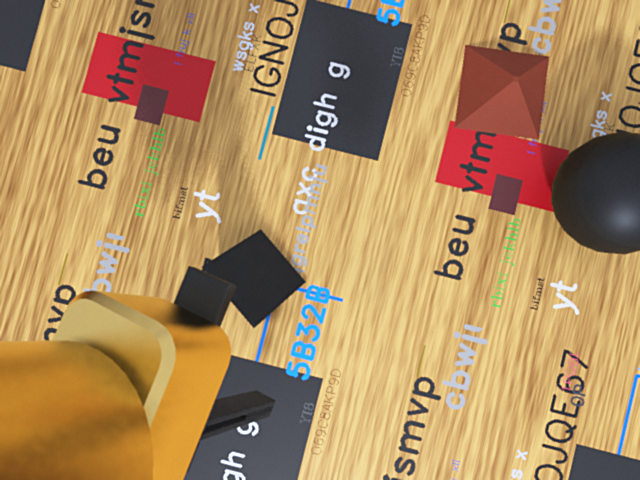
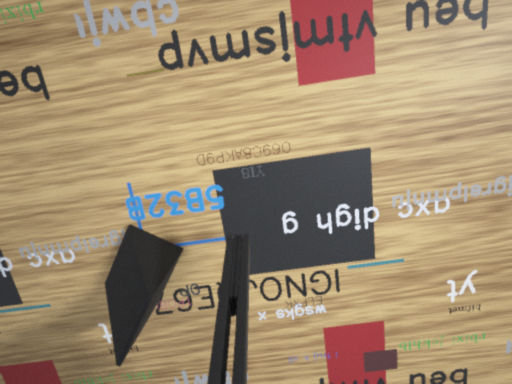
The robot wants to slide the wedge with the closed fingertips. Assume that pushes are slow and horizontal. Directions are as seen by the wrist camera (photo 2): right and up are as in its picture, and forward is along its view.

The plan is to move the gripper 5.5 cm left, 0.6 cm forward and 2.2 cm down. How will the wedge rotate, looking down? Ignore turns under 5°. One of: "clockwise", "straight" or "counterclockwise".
counterclockwise

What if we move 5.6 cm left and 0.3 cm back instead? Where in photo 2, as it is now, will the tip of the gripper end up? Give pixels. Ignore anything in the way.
(118, 246)

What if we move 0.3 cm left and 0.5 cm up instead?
(233, 233)

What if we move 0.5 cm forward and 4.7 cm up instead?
(239, 147)
